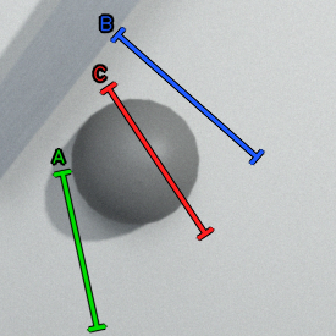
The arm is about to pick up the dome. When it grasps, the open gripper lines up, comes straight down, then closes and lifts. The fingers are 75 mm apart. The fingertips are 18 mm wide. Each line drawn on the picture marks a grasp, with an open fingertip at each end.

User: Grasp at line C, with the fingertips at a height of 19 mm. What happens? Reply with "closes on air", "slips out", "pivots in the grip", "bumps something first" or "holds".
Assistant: slips out
